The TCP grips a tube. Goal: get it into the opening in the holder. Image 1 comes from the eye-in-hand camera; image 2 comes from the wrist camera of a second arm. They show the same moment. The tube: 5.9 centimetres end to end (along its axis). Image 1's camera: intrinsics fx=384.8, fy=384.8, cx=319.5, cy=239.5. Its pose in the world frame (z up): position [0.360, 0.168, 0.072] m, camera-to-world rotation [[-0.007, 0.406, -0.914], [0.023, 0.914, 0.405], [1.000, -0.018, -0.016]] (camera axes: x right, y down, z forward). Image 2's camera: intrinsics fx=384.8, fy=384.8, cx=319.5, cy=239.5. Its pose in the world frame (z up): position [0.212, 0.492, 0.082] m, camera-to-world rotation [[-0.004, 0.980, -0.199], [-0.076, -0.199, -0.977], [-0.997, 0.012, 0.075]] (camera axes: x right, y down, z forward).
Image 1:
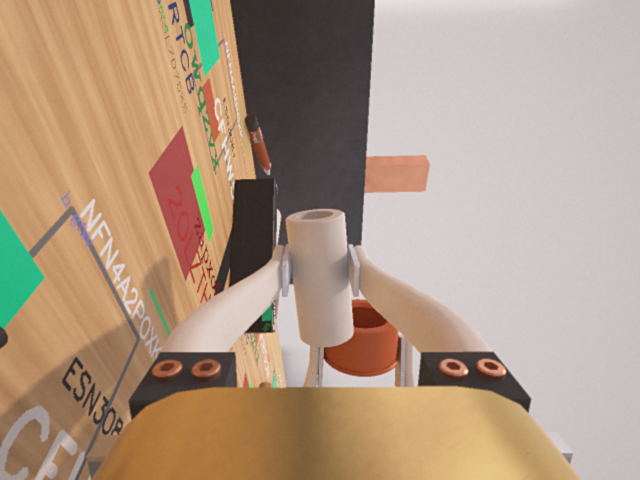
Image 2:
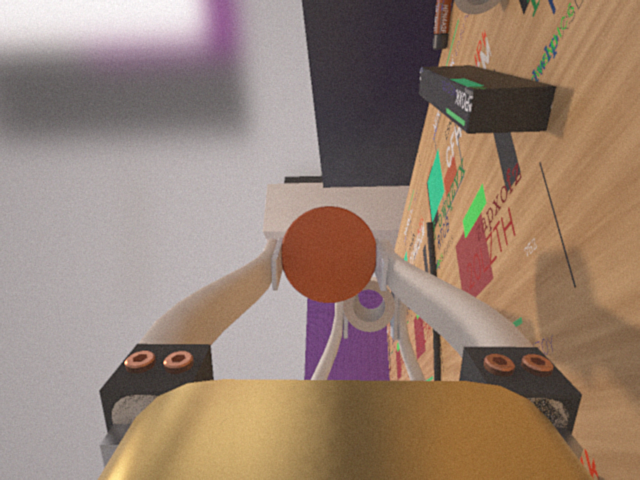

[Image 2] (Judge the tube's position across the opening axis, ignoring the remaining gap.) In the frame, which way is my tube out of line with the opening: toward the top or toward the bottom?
bottom

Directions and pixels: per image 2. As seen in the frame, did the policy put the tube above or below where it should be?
Below

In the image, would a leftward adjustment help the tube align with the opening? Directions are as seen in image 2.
Yes

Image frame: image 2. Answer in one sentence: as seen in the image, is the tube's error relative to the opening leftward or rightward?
Its error is rightward.

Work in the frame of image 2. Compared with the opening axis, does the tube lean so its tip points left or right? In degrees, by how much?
Left, 6 degrees

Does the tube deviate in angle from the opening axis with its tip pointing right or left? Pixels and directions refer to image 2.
Left
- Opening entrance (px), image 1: (362, 314)
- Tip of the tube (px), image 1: (326, 332)
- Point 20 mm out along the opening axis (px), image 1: (363, 281)
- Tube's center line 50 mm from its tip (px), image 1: (316, 235)
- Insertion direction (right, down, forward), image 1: [-0.01, 0.96, 0.27]
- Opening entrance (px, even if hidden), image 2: (329, 255)
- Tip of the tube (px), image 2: (368, 305)
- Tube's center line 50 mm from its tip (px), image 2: (370, 297)
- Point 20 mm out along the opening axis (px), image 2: (330, 255)
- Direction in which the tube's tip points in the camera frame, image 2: [-0.15, -0.06, -0.99]
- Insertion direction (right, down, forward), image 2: [-0.04, -0.05, -1.00]
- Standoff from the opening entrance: 3.2 mm
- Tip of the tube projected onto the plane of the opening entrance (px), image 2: (369, 306)
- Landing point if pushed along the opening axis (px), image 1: (326, 338)
